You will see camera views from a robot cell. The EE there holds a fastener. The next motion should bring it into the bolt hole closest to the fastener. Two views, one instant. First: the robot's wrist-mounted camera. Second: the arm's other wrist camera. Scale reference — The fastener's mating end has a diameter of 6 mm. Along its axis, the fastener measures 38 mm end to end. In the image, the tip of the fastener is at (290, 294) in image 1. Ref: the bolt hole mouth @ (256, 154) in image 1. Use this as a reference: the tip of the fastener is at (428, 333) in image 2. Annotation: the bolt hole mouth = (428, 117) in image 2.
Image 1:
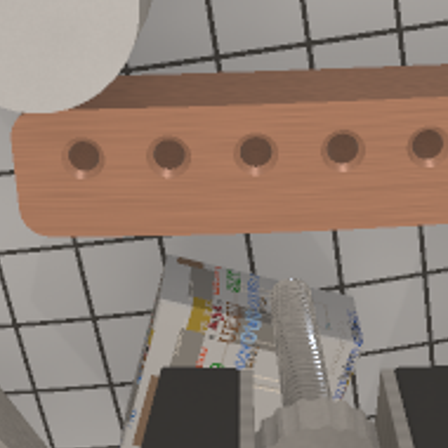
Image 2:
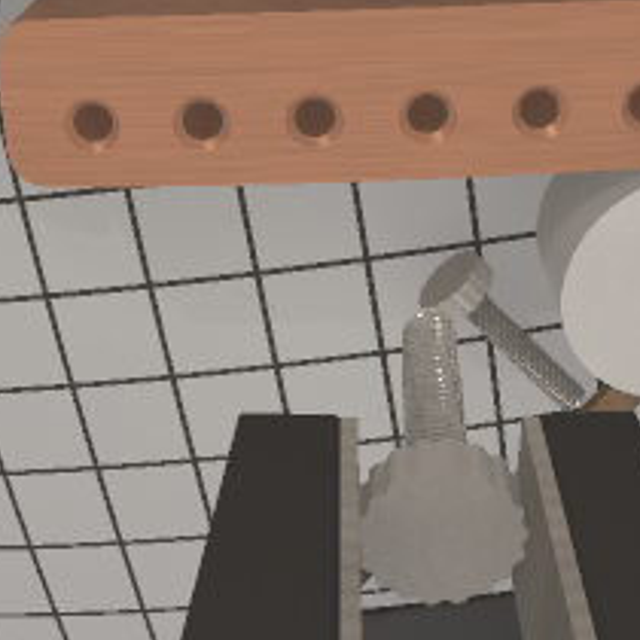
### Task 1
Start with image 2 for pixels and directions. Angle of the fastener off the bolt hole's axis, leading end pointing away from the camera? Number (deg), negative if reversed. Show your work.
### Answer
If it were straight, the fastener would be seen about 31° from end-on
It's seen about 28° from end-on
Its back end leans 31 - 28 = 3° toward the camera, so its leading end points away from the camera
Final answer: 3

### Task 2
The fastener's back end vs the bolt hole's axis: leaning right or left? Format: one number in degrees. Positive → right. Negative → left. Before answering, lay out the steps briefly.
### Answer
Leading end at (428, 333)
30 mm back along its center line: (438, 487)
If it were straight, that would be at (449, 500)
The difference has a component of 9.1 px left
At about 11.39 px/mm, that's 9.1 / 11.39 = 0.8 mm
Its back end leans asin(0.8 / 30) = 2° that way, so its leading end points right
Final answer: -2

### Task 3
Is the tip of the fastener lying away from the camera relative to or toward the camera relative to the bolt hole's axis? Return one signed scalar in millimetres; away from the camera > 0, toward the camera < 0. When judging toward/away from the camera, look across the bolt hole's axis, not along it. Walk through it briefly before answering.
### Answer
Image 2: leading end at (428, 333), bolt hole at (428, 117)
Image 1: leading end at (290, 294), bolt hole at (256, 154)
Let g be the gap along the axis, d the offset away from image 2's camera, and s the offset to the right in image 2
s ≈ -4.3 mm
In image 2 it looks 23.6 mm out along the axis: 0.35 g + 0.94 d + 0.03 s = 23.6
In image 1 it looks 20.2 mm out along the axis: 0.35 g - 0.93 d + 0.12 s = 20.2
Solving: g = 63.5 mm, d = 1.6 mm
Final answer: 1.6

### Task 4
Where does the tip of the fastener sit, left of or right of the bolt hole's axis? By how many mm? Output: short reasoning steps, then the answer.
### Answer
Leading end at (428, 333), bolt hole at (428, 117)
Gap along the axis ≈ 63.6 mm
Pushed straight in, it lands at (402, 131)
Its miss has a component of 27.3 px left
Scale that way ≈ 6.31 px/mm
Offset = 27.3 / 6.31 = 4.3 mm
Final answer: Left, 4.3 mm
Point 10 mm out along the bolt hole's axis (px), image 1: (256, 172)
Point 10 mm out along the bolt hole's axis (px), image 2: (432, 139)
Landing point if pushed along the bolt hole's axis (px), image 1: (275, 143)

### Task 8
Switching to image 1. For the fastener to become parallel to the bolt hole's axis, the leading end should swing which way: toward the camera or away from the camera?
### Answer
Away

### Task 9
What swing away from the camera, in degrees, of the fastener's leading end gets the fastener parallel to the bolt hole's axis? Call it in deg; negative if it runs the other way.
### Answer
3
